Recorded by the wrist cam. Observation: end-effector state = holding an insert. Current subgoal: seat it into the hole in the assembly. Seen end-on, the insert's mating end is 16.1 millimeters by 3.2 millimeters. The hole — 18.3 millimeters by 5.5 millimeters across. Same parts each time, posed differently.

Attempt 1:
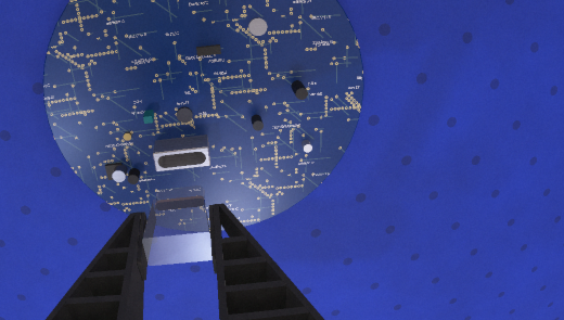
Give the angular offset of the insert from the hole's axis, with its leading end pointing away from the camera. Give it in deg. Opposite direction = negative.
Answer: 0

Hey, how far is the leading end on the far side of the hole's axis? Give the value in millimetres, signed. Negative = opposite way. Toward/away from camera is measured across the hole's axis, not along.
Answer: 0.0

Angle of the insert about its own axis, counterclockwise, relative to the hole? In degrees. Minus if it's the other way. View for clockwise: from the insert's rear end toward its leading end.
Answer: 0

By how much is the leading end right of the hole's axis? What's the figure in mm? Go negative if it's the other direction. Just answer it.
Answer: 0.0

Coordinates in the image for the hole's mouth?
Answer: (181, 159)

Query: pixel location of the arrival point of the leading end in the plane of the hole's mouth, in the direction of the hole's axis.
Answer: (181, 159)

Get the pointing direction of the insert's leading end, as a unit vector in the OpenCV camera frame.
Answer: [0.00, -0.58, 0.82]

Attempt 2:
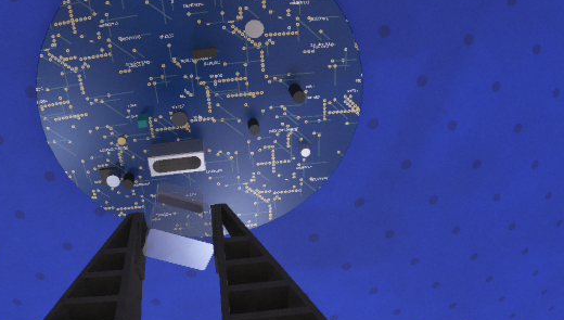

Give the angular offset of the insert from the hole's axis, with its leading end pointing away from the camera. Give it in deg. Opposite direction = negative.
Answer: -1

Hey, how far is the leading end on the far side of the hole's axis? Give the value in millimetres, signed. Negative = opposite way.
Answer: -0.4

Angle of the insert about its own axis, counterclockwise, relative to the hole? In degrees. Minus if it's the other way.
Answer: -26

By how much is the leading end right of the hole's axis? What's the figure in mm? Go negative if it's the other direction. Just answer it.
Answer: +1.7

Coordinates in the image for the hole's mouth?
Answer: (176, 164)

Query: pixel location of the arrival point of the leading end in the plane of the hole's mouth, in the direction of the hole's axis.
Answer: (181, 163)

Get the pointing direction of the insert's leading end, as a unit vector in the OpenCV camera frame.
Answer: [0.00, -0.59, 0.80]

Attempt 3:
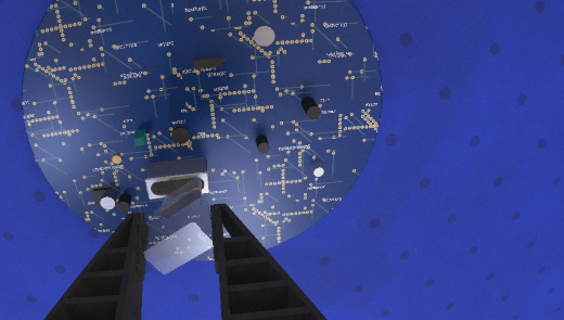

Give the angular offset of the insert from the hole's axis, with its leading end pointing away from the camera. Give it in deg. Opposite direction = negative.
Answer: 0

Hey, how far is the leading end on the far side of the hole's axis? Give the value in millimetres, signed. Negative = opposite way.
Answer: +1.6

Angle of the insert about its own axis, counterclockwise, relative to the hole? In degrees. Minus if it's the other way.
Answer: +31

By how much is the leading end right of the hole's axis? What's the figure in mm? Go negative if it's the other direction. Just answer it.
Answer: +1.6

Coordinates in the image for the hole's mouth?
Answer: (177, 186)

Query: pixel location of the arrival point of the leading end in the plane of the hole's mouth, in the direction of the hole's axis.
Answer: (181, 190)

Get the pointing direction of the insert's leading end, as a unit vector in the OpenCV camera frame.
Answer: [0.02, -0.58, 0.82]

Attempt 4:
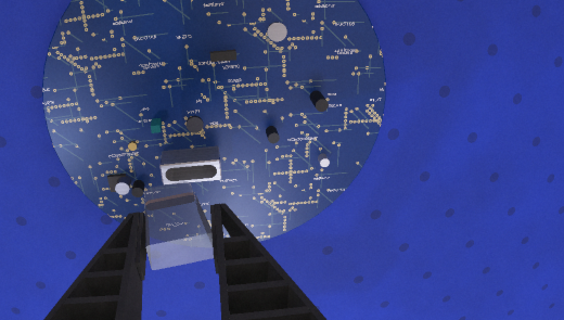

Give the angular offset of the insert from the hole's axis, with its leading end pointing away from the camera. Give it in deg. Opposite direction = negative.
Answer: -5

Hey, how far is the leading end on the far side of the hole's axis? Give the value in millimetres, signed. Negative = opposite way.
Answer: +1.1

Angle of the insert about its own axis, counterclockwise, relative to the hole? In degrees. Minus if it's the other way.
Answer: +1

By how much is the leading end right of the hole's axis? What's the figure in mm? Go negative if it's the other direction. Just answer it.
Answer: -7.9

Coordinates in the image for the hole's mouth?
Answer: (191, 173)

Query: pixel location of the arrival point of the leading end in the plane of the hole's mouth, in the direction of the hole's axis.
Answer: (168, 174)

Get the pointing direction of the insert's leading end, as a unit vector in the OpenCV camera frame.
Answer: [-0.18, -0.64, 0.75]
